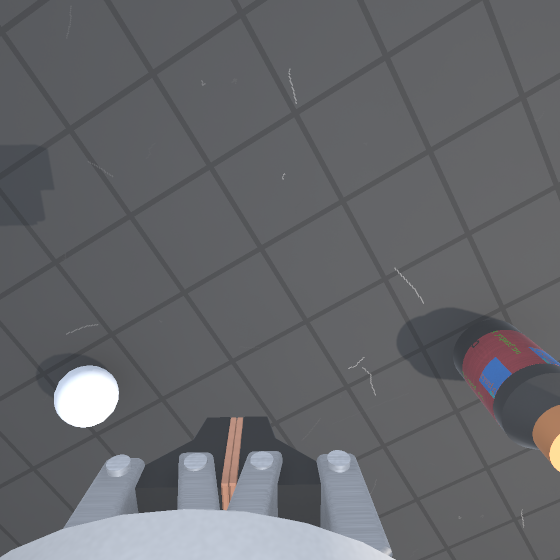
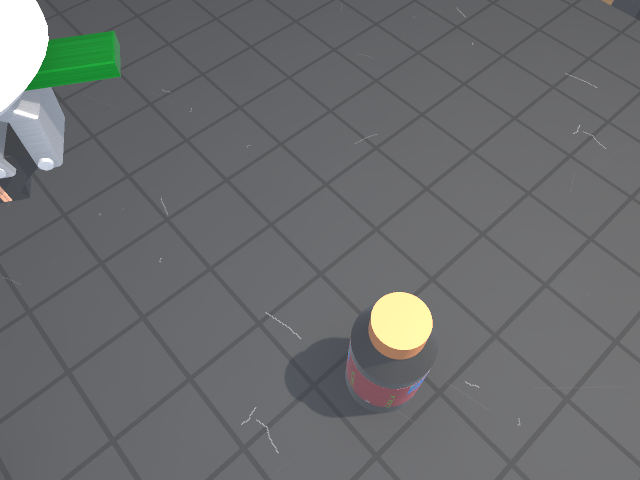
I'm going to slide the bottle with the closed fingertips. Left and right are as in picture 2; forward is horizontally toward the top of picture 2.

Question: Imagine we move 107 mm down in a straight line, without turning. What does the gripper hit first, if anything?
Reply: Nothing
